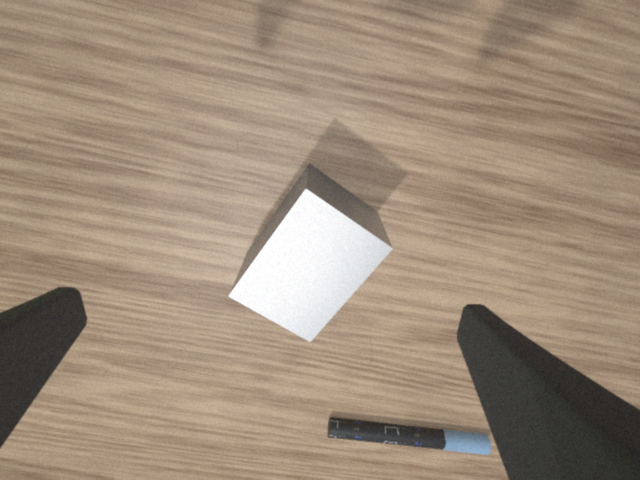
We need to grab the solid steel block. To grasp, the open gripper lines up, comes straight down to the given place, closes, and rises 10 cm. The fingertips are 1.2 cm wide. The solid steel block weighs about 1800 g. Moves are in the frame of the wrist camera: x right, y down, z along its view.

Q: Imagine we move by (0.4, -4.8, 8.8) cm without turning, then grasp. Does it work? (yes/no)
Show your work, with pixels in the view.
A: Open fingertips: (203, 180) and (402, 189)
Their height above the table: 4.5 cm
Way in: clear.
The fingers overlap it by 1.2 cm from their tips.
They meet a corner or a slope.
That's too steep for friction to hold.
Answer: no

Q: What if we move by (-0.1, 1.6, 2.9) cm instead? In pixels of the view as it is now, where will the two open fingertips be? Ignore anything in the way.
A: (135, 335) and (426, 347)

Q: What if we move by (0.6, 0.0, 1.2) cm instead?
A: (129, 298) and (463, 312)

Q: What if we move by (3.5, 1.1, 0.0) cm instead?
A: (212, 348) and (586, 362)

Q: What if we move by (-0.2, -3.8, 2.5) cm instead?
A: (124, 180) and (425, 194)

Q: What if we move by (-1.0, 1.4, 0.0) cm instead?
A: (48, 358) and (424, 372)

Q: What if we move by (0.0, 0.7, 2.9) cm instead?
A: (137, 311) and (428, 323)
